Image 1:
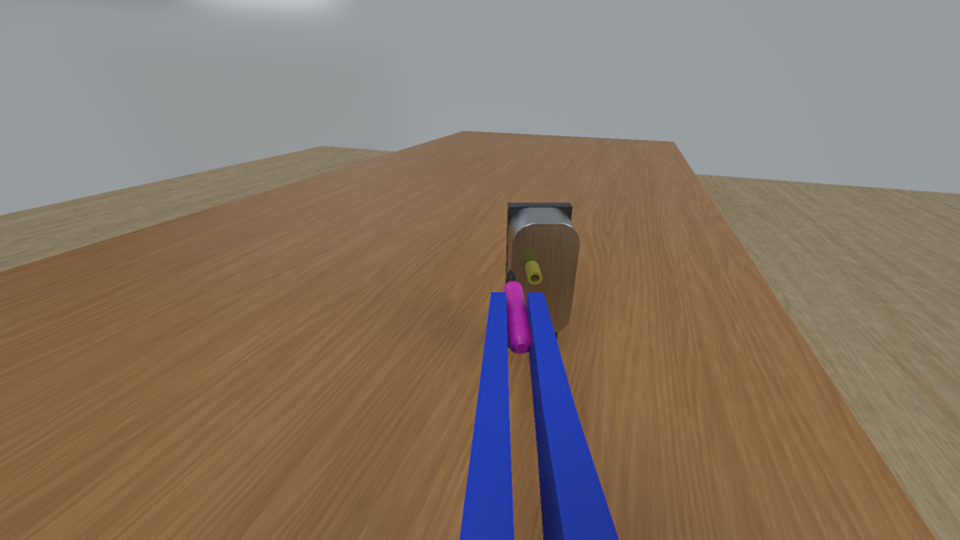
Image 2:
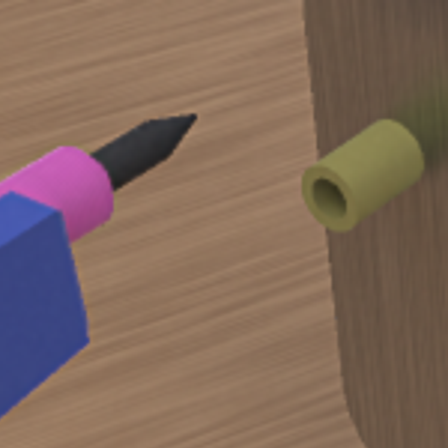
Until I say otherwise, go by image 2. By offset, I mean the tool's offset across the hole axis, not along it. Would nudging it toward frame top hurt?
Yes
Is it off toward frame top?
Yes
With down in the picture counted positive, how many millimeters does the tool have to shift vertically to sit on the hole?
14.2 mm
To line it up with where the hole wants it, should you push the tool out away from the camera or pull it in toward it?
Pull in
